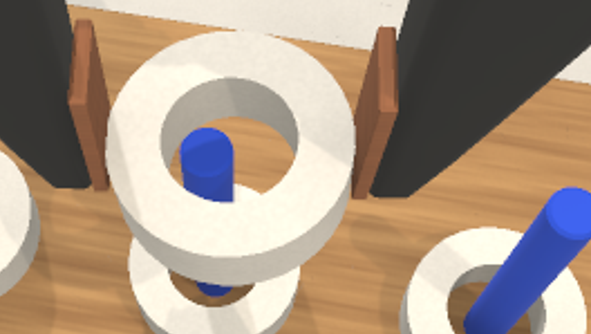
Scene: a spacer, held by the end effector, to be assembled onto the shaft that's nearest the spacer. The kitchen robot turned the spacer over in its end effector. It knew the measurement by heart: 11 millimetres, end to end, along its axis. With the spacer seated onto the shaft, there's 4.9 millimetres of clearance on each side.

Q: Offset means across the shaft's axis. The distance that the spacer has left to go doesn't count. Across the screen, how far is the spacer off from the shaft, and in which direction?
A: 4 mm to the right
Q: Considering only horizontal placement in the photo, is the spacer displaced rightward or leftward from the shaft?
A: It's displaced rightward.
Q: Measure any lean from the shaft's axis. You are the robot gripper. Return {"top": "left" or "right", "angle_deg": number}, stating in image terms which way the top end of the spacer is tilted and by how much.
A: {"top": "left", "angle_deg": 2}
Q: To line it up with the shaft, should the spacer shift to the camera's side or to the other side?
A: the other side
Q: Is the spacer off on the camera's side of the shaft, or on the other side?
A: the camera's side
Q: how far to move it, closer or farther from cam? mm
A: farther, 6 mm
